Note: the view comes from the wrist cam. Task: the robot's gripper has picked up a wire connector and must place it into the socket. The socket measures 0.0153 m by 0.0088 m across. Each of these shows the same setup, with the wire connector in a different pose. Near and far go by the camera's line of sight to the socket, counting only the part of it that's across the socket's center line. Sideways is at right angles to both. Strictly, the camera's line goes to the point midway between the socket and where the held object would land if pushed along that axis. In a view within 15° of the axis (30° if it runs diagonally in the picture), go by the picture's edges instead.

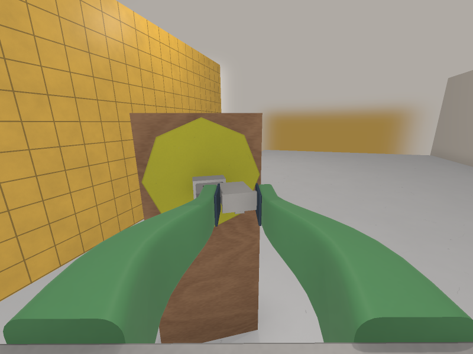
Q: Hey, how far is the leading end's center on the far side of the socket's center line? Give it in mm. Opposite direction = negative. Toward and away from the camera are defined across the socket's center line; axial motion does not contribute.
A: 4.8
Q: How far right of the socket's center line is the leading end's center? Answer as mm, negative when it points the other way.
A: 10.6
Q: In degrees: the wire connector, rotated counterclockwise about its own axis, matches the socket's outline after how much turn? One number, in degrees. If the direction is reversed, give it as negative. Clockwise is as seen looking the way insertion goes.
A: 0.0
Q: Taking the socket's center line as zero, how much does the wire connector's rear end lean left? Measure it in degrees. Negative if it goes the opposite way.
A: -0.5
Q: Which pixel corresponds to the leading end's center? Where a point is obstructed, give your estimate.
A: (230, 189)
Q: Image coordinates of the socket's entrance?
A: (210, 190)
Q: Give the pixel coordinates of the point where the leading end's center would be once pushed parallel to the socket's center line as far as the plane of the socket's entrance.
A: (230, 189)
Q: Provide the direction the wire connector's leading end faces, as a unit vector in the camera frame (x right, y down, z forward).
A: [-0.22, -0.23, 0.95]

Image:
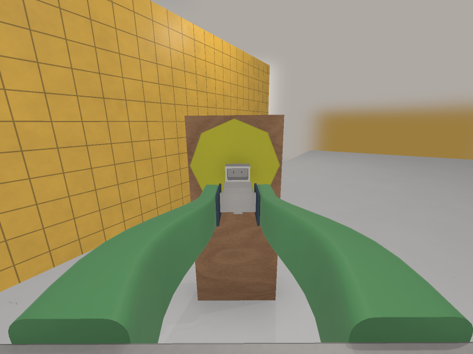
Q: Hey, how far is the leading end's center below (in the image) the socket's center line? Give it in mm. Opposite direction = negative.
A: 0.0
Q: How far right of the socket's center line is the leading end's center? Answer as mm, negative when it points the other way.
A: 0.0
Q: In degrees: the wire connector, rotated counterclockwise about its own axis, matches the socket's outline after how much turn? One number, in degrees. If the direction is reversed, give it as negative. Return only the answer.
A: 0.0
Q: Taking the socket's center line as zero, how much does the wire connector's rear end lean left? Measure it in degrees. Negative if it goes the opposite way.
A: 0.0
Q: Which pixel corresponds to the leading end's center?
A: (237, 188)
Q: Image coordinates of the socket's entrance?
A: (237, 174)
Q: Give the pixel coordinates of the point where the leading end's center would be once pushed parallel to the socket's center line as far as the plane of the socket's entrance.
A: (237, 174)
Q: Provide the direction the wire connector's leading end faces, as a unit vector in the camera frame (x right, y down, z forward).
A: [0.00, -0.26, 0.97]

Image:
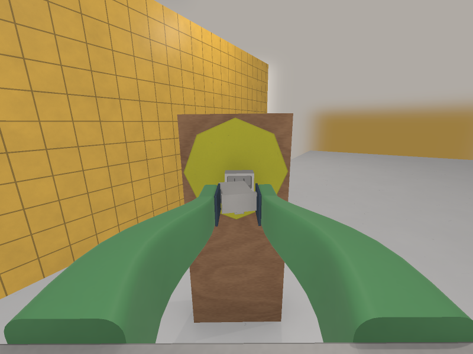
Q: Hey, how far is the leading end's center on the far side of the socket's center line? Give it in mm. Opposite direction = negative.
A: -0.1
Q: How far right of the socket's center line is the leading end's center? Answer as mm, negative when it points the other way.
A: -4.5
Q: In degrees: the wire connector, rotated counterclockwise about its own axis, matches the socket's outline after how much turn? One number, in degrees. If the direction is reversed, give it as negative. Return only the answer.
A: 0.0
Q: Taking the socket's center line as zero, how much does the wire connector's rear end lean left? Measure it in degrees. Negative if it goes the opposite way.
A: -10.6
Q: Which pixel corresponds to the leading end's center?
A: (231, 188)
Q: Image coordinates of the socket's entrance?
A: (239, 182)
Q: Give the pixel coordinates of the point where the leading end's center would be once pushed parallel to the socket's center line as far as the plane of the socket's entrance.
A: (232, 182)
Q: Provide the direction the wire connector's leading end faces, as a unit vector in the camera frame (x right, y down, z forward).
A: [-0.19, -0.26, 0.95]

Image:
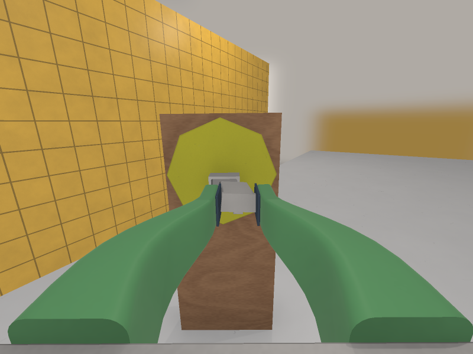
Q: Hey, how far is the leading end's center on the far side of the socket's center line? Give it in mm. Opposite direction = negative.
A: -0.7
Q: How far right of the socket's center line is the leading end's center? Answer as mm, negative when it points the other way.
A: 5.4
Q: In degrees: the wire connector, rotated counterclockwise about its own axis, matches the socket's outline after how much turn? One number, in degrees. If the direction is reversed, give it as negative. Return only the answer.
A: 5.6
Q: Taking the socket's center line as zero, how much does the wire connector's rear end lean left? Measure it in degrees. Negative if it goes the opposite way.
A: -8.4
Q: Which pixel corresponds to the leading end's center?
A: (233, 188)
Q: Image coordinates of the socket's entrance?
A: (224, 186)
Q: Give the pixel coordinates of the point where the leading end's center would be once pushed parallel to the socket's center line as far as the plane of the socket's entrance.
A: (233, 186)
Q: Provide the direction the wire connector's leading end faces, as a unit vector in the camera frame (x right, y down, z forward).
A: [-0.14, -0.26, 0.96]

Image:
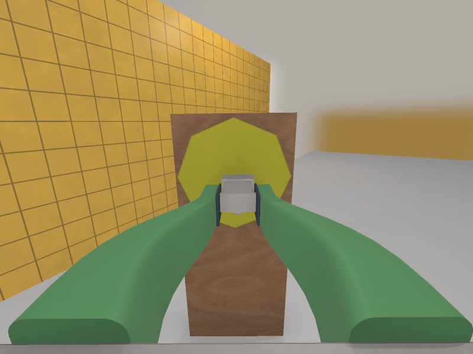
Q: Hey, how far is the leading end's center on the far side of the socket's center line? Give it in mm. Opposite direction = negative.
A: 0.0
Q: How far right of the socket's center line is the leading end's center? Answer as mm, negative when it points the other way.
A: 0.0
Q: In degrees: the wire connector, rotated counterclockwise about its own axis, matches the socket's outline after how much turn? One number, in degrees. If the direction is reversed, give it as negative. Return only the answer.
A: 0.0
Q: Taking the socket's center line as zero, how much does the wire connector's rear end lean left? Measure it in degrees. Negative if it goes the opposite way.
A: 0.1
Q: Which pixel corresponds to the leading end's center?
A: (237, 188)
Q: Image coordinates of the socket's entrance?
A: (237, 188)
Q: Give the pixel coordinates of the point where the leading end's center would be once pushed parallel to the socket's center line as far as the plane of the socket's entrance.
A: (237, 188)
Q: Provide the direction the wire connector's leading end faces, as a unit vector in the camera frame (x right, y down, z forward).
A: [0.01, -0.25, 0.97]

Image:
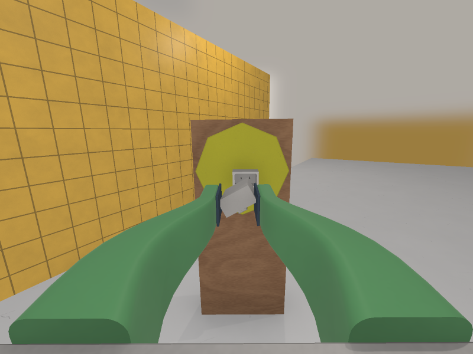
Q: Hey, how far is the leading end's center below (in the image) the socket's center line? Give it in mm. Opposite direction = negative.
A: -0.6
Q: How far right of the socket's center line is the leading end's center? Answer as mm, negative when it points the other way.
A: -4.3
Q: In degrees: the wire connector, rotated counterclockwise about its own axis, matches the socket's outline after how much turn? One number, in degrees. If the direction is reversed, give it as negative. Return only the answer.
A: -29.3
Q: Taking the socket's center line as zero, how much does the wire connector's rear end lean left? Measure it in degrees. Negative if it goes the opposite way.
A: 4.3
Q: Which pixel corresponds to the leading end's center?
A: (239, 190)
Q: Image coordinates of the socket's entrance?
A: (245, 179)
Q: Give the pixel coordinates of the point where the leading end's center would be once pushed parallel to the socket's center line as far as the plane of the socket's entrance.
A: (239, 179)
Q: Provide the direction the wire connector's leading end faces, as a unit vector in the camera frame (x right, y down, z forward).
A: [0.08, -0.19, 0.98]
